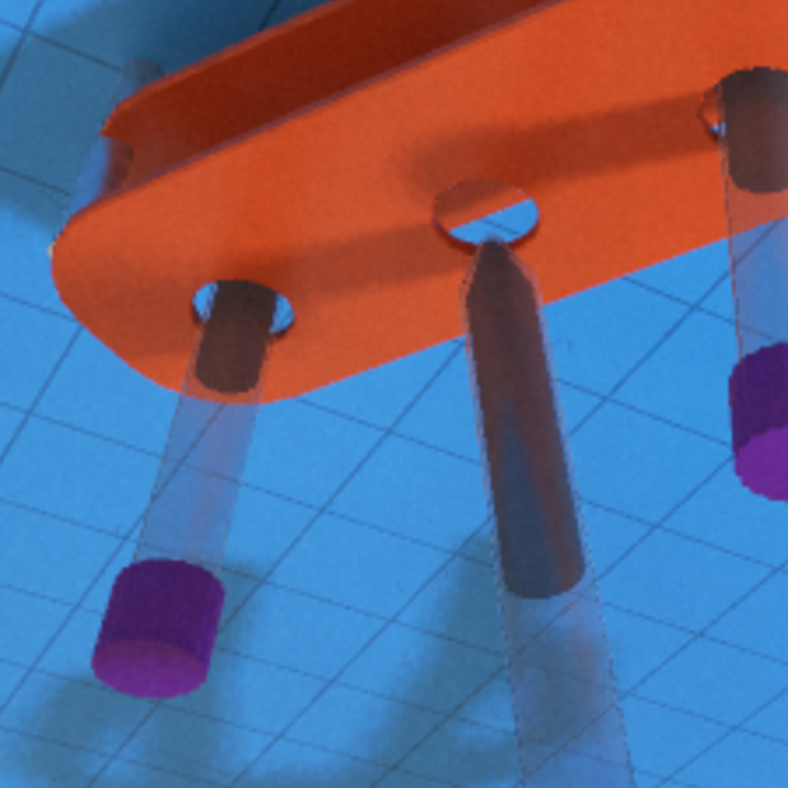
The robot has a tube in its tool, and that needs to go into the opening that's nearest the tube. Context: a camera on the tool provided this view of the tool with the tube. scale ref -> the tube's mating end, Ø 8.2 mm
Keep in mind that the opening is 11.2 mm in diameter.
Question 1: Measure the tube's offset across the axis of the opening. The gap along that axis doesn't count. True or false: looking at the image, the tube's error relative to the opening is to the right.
True

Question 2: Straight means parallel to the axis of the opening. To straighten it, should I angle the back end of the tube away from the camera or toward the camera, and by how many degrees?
Away from the camera, 4 degrees

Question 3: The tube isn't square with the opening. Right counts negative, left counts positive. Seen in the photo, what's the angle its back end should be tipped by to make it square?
10°

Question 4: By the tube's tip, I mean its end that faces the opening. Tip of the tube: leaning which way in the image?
Left

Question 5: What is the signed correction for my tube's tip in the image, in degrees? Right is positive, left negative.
10°

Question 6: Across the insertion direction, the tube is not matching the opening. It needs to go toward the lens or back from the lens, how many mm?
Toward the lens, 2.7 mm.

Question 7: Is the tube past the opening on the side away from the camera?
Yes

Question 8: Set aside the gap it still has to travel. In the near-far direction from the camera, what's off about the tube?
It's too far from the camera.
